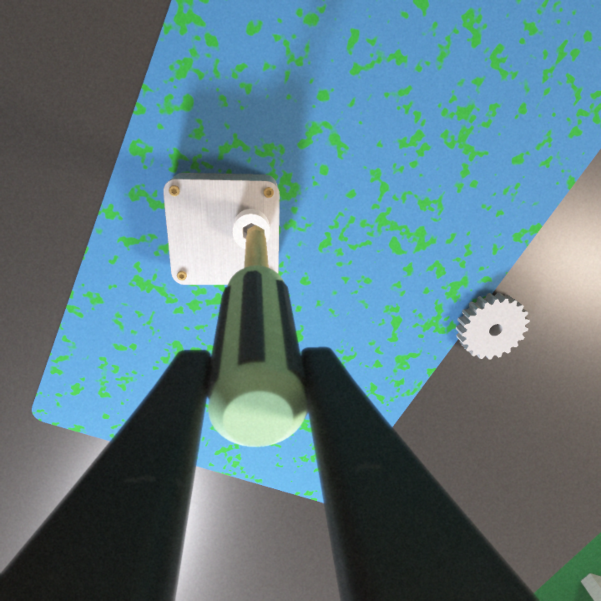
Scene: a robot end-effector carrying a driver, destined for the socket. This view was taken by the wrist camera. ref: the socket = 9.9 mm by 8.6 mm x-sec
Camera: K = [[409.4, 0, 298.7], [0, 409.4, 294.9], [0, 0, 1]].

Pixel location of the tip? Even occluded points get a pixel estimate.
[255, 233]

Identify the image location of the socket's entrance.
[251, 232]

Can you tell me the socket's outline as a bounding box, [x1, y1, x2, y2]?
[242, 223, 260, 241]

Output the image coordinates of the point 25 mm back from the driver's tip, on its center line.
[256, 250]

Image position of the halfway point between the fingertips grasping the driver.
[256, 360]

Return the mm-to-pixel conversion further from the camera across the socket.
2.0

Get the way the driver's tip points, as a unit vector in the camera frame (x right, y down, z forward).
[-0.10, -0.41, 0.91]

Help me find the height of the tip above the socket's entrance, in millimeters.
10.1

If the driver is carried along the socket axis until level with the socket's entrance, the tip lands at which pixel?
[255, 228]

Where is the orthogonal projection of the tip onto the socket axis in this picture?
[251, 238]

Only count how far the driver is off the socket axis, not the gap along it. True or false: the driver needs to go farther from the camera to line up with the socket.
True

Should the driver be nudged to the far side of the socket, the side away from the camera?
Yes

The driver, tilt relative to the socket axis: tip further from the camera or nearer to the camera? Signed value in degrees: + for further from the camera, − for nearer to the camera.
0

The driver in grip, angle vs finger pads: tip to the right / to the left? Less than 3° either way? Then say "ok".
ok

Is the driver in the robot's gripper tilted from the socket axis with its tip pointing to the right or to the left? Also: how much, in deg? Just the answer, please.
0°
